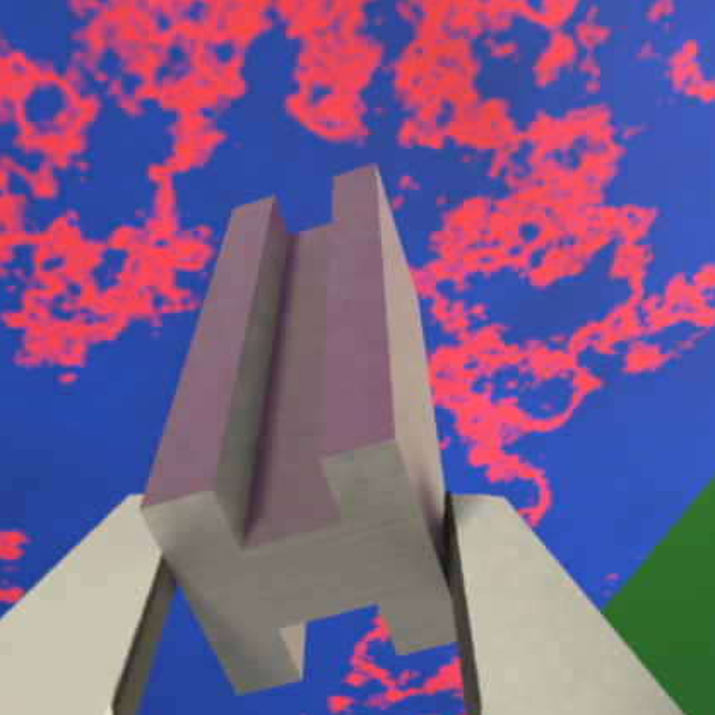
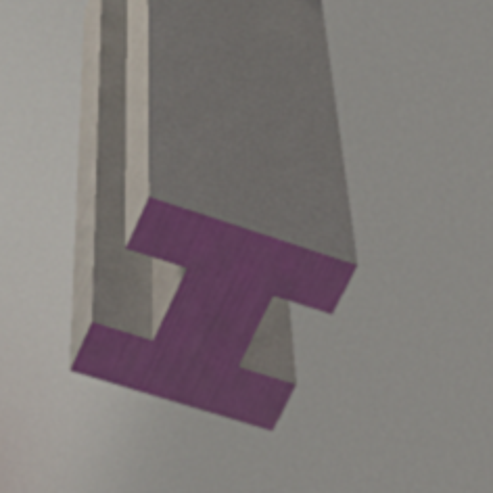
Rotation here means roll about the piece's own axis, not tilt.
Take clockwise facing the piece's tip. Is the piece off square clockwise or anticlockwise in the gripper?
Clockwise
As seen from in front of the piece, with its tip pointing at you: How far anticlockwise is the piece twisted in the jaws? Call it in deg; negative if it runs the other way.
-17.8
